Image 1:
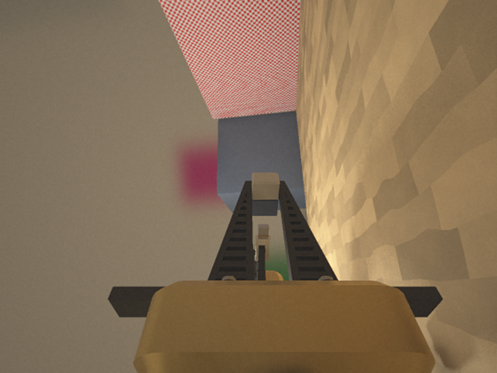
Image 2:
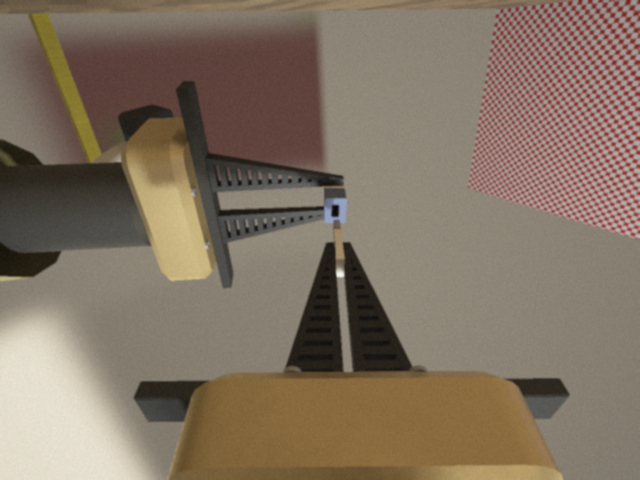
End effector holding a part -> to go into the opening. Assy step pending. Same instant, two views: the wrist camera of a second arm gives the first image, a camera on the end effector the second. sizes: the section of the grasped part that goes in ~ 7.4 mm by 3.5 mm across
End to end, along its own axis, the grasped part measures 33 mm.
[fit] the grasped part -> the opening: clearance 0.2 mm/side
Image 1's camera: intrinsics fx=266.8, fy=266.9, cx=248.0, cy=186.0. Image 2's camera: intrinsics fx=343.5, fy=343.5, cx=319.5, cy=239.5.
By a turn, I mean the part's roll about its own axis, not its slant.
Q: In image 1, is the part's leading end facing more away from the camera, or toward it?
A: Toward
